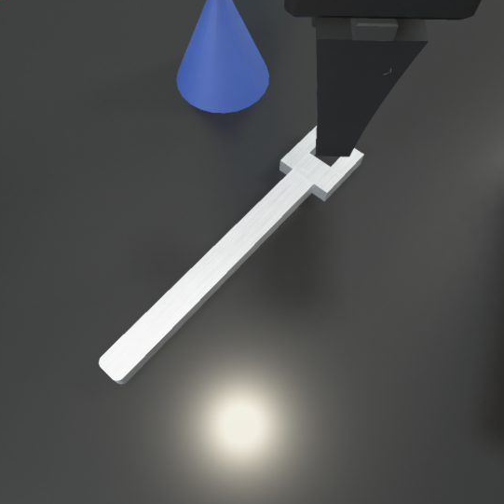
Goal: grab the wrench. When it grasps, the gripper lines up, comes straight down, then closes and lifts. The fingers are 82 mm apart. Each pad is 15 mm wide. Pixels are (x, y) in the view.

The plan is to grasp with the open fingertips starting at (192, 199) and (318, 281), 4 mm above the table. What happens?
It's held firmly, and lifts cleanly.
